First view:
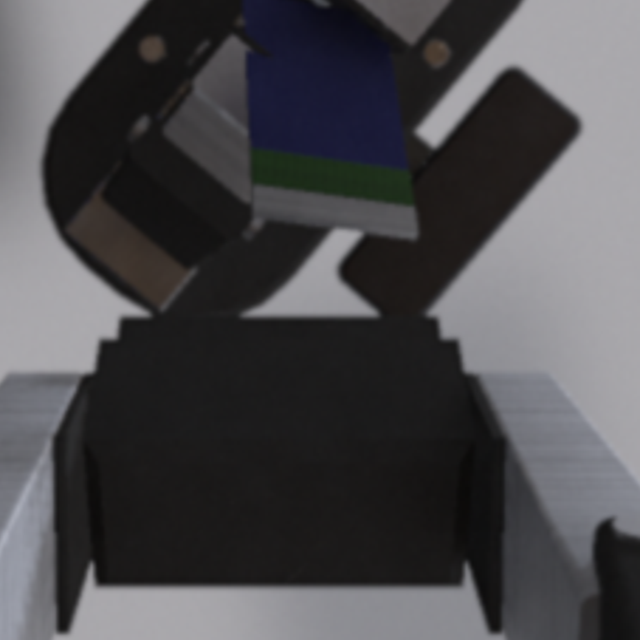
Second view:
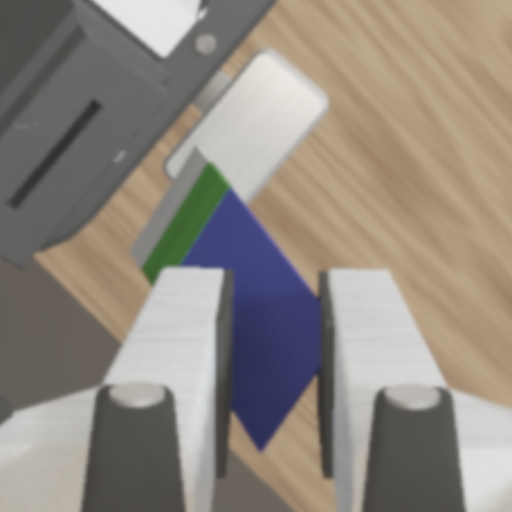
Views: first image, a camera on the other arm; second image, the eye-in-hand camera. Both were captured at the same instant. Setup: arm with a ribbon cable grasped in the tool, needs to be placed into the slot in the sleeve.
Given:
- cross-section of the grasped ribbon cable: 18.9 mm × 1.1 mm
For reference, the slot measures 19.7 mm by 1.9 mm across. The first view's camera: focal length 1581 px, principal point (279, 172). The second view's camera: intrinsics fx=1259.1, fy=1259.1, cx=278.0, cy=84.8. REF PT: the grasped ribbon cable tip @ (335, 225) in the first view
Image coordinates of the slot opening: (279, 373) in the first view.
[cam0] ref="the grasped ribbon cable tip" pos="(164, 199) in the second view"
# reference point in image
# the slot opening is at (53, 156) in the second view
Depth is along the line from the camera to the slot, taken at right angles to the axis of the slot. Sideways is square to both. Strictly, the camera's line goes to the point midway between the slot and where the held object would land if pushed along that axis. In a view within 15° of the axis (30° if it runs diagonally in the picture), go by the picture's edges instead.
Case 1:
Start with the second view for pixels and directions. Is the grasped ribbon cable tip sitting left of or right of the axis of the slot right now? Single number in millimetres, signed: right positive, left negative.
10.7
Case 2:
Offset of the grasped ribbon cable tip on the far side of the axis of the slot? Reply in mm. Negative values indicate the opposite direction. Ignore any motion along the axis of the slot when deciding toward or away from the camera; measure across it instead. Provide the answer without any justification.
8.4
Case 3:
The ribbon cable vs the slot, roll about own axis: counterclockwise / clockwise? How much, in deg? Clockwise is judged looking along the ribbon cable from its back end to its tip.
counterclockwise, 13.4°
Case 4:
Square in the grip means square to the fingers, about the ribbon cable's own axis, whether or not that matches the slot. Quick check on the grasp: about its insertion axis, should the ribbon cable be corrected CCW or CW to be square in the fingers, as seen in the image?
CCW
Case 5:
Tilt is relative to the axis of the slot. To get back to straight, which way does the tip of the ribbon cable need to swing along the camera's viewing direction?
Away from the camera
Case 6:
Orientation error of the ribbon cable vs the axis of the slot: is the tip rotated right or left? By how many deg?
left, 3.5°
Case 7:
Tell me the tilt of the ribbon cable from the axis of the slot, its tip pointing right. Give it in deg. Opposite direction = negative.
-3.5
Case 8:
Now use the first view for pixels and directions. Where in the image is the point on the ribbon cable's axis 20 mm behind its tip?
(323, 104)
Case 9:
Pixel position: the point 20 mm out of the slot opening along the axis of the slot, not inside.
(279, 271)
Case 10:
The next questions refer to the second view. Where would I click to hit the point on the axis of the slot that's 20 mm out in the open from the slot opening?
(84, 221)
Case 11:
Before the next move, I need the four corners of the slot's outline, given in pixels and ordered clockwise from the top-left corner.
(92, 100), (102, 107), (15, 211), (5, 205)
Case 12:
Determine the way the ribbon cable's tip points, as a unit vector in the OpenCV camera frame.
[-0.48, -0.53, 0.70]
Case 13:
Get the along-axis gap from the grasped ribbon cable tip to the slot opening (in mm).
11.2 mm
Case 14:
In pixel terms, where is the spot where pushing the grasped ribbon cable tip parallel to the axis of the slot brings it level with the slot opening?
(143, 165)
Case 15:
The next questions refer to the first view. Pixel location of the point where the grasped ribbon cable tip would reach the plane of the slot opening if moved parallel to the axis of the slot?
(339, 281)
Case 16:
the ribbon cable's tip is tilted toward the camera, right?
no
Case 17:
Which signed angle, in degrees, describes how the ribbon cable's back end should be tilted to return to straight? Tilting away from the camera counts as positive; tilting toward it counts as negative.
+14.5°
